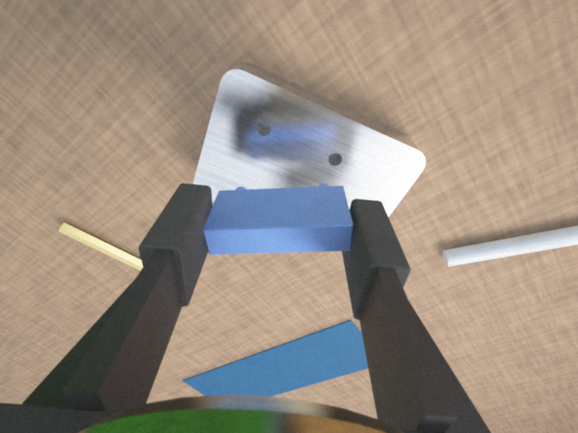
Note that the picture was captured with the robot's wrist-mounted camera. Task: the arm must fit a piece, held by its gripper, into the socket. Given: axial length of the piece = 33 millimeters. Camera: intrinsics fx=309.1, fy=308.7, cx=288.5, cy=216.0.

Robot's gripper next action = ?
Tilt the piece's rear end 3° left, pivoting on its leading end. Twist it 26° clockwise, as seen from its rear end. Shift the piece 4.5 mm right and 13.3 mm toward the camera. Then guide it straight in.

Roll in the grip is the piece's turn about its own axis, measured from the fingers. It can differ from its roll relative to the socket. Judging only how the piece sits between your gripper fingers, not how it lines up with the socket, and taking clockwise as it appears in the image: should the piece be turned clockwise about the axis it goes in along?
Yes

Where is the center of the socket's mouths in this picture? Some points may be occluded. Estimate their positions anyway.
[300, 144]

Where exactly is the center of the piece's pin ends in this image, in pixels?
[282, 189]

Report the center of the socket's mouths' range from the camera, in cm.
13.4 cm

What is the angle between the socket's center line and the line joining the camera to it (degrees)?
21°

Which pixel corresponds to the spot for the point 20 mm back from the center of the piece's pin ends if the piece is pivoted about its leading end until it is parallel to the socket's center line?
[277, 217]

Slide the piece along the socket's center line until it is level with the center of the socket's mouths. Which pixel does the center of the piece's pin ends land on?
[285, 171]
